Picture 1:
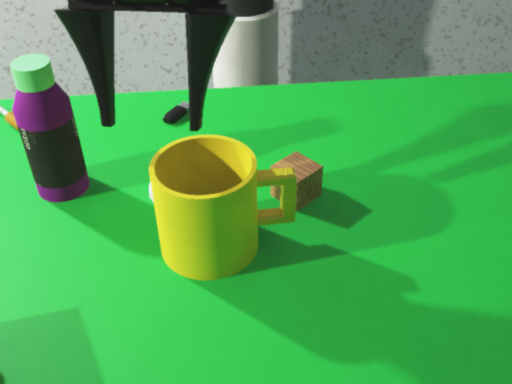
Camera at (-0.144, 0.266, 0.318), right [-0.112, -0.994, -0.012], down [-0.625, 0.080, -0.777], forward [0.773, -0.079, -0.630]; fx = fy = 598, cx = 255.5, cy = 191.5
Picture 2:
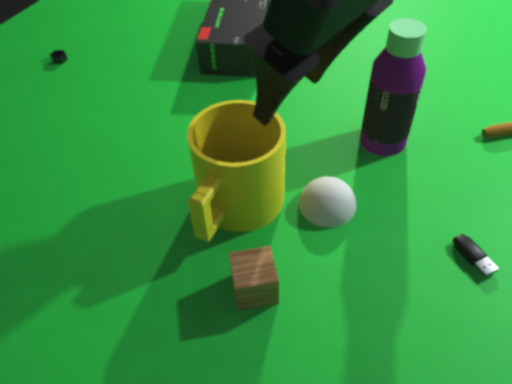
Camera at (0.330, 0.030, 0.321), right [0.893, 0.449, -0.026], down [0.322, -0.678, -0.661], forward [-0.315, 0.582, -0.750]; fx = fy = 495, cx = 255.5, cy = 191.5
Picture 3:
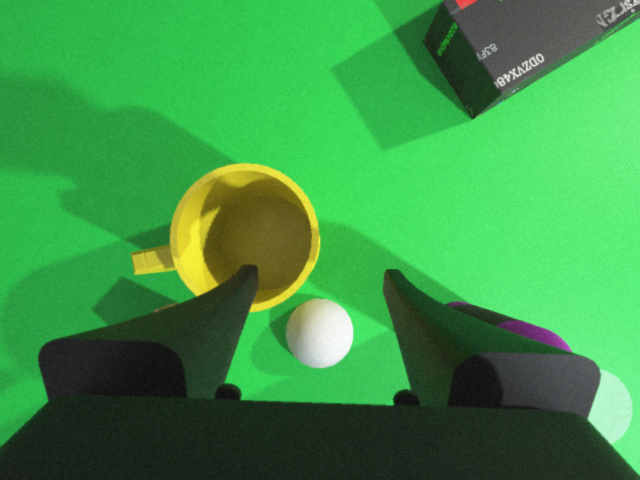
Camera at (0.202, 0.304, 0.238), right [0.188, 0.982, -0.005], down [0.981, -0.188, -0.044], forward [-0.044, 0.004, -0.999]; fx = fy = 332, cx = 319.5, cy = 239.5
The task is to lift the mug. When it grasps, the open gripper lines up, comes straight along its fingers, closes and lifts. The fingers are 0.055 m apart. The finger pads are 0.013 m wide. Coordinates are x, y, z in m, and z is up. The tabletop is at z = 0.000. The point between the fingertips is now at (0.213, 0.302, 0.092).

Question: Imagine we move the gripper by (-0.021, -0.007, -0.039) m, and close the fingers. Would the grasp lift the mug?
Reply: Yes.

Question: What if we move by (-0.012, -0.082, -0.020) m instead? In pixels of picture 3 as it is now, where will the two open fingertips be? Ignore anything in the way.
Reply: (100, 280) and (209, 284)

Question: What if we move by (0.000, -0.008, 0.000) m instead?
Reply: (240, 280) and (365, 284)
